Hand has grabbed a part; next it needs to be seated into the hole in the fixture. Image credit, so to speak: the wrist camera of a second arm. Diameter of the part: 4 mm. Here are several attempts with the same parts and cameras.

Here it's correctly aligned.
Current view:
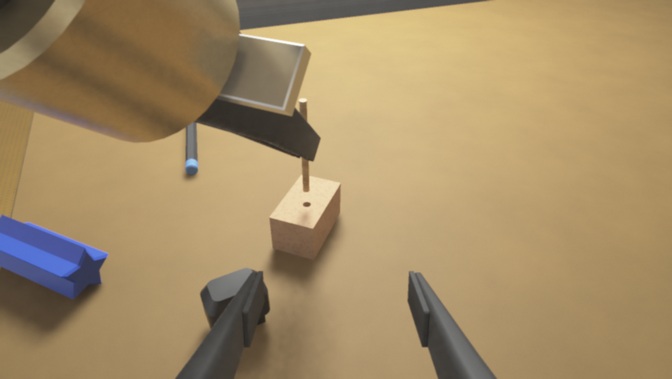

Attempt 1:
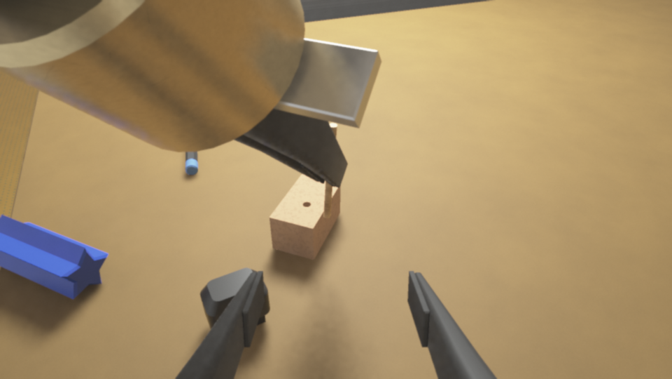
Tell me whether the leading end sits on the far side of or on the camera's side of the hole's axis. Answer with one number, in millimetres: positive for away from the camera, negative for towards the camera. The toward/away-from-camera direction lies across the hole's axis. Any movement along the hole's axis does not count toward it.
-19.0

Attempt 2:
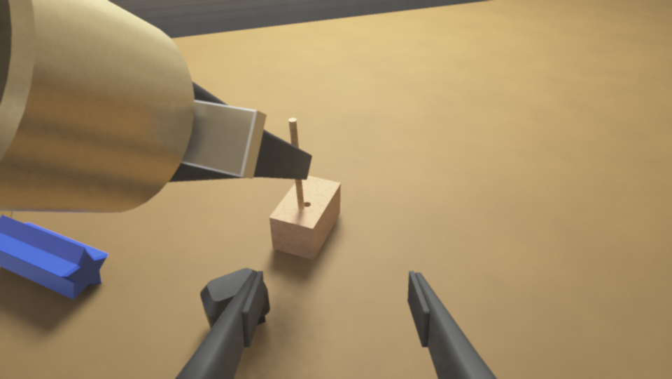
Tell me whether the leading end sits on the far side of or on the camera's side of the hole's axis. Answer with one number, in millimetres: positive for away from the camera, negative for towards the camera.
-5.1

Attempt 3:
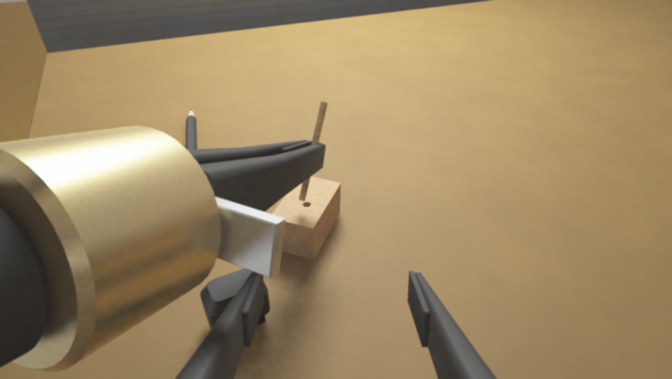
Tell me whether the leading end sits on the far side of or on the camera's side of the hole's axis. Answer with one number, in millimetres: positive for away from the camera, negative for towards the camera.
-5.4
